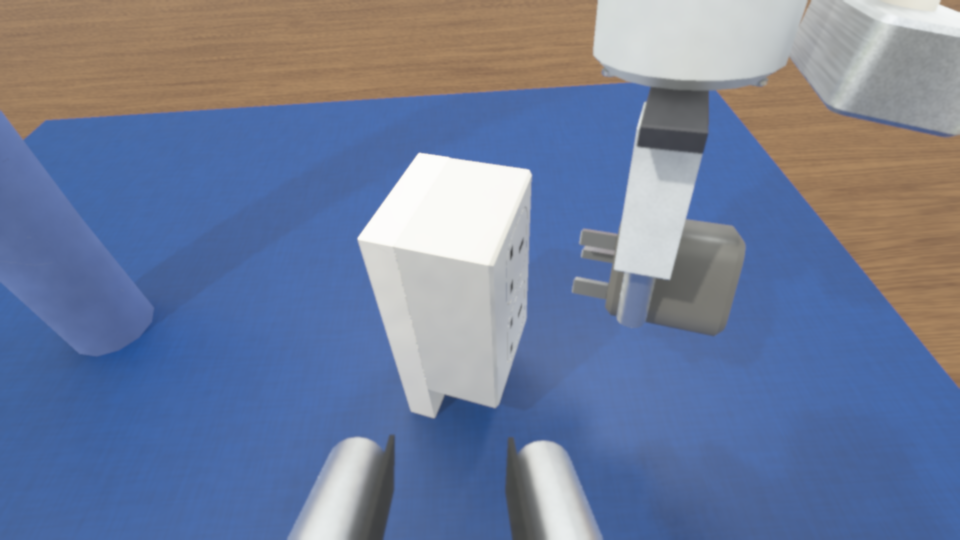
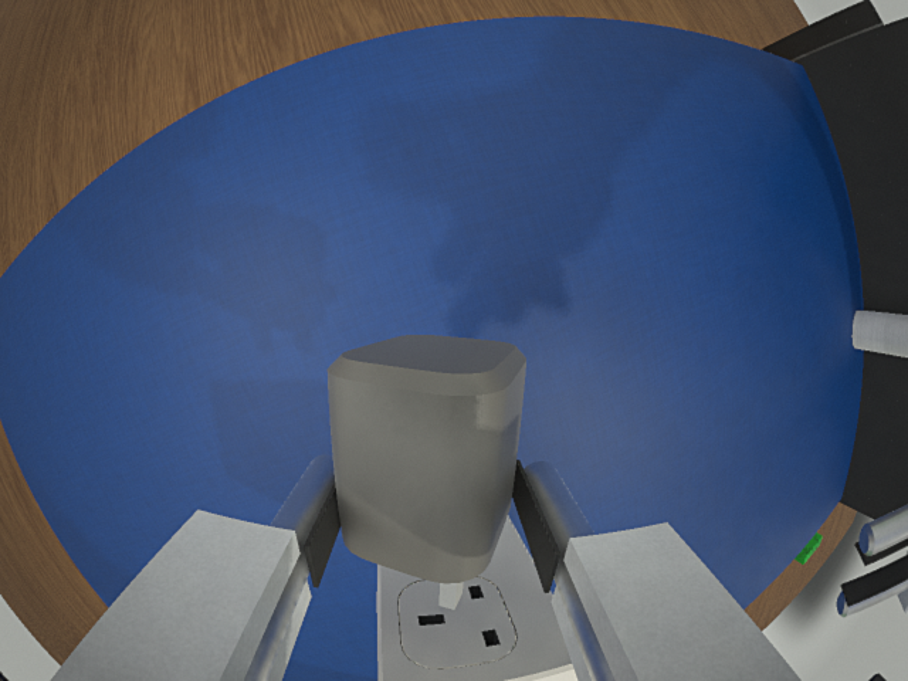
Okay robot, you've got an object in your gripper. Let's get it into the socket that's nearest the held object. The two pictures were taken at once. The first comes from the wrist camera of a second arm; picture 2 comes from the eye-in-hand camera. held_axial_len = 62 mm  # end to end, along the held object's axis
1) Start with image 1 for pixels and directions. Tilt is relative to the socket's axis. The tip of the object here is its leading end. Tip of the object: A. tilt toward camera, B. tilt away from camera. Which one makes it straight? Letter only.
A

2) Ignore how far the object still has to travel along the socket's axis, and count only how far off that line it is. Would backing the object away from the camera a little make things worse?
Yes

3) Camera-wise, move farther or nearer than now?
Nearer

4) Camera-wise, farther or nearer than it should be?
Farther

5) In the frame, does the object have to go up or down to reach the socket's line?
It has to go down in the frame.
